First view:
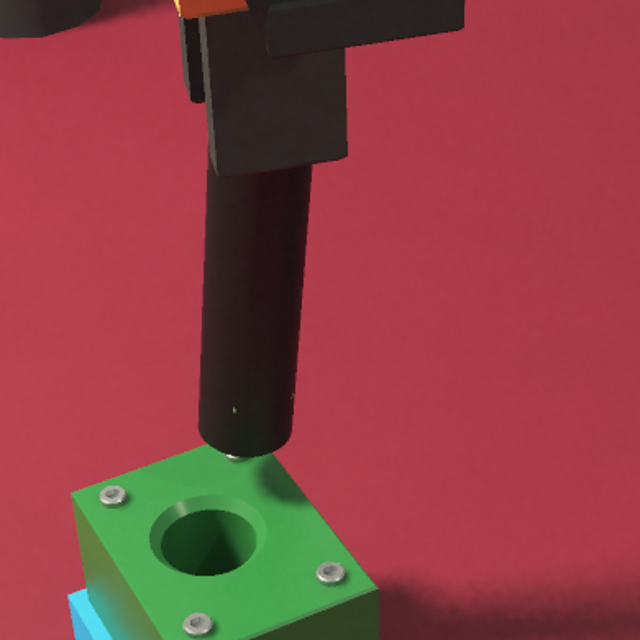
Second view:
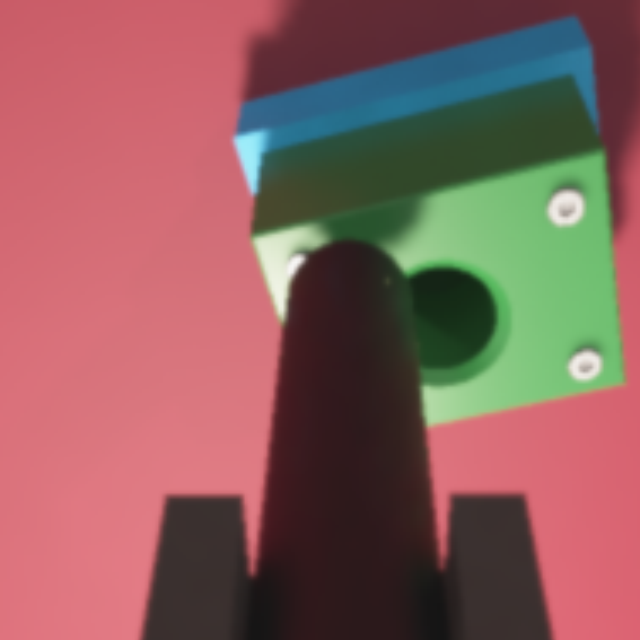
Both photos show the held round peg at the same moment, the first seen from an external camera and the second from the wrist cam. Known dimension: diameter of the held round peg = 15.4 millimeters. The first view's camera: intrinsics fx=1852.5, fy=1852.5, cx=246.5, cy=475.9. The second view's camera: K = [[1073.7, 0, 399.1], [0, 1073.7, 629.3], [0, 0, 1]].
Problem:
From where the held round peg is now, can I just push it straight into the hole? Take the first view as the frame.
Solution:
Not yet. Swing the held round peg's rear end 6° left, pivoting on its leading end. Move the held round peg 7.4 mm left and 13.5 mm toward the camera. Then push it straight in.
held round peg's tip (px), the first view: [244, 432]
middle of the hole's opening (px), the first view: [208, 534]
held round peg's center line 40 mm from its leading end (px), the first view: [256, 223]
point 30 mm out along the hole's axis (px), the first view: [193, 390]
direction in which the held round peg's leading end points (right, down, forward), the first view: [-0.04, 0.77, 0.64]
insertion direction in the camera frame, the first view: [0.06, 0.75, 0.66]
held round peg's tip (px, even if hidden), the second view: [349, 298]
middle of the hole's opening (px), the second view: [441, 326]
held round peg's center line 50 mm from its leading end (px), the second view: [348, 531]
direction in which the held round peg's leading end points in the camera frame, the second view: [-0.04, -0.64, 0.77]
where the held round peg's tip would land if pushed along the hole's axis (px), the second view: [348, 262]
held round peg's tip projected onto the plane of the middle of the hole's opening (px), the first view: [248, 475]
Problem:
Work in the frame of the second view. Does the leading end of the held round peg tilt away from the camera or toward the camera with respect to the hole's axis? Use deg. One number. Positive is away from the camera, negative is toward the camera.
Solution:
6
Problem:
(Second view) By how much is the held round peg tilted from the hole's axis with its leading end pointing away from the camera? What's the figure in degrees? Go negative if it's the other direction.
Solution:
6
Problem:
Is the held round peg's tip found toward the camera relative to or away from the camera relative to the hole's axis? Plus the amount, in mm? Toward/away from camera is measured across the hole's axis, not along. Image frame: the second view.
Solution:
toward, 10.2 mm
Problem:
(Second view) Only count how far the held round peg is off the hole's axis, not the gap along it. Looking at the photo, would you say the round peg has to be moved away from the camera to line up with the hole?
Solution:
Yes
